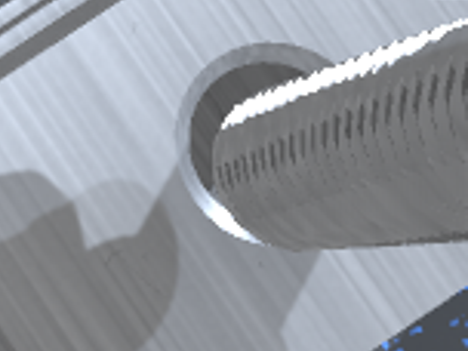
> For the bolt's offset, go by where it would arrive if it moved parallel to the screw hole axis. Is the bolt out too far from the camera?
No
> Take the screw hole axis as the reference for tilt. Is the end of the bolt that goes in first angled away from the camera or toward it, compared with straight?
away
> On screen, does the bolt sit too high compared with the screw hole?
No
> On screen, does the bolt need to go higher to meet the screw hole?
Yes
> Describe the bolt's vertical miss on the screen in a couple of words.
Too far down
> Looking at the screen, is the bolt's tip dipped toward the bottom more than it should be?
Yes
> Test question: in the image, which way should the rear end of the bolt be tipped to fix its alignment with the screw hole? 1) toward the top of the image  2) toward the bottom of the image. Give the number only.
2
